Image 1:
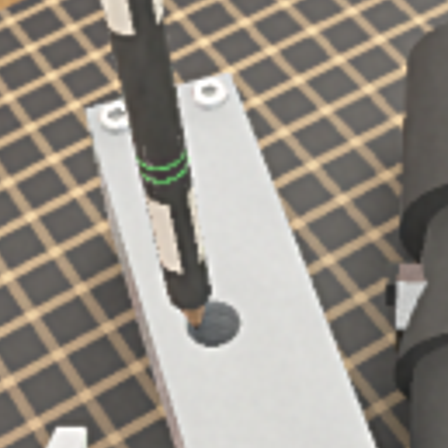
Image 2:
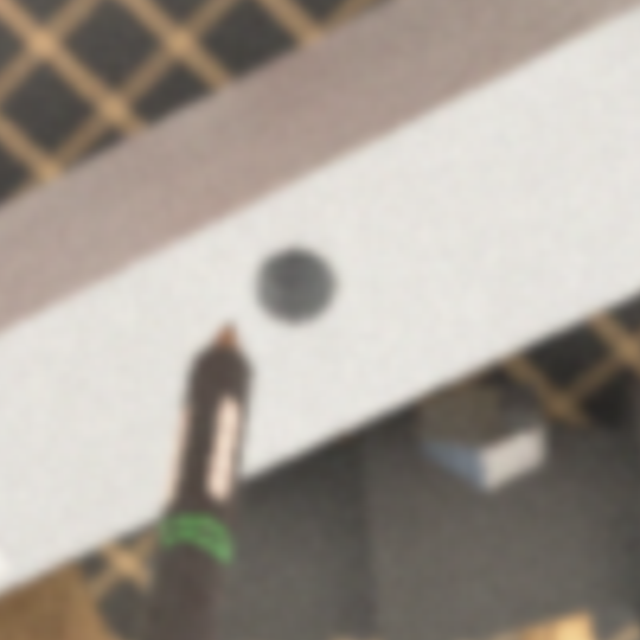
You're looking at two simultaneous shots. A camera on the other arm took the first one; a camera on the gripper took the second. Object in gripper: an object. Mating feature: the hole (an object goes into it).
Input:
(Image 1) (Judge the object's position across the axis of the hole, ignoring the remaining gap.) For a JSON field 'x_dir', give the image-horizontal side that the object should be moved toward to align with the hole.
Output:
right
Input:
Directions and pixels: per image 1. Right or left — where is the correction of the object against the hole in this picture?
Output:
Right
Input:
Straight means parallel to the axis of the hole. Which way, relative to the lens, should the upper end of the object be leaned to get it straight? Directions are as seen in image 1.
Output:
Away from the lens
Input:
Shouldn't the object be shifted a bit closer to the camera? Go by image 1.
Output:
No
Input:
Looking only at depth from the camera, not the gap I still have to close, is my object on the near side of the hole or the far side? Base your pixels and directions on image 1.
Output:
It's on the near side.
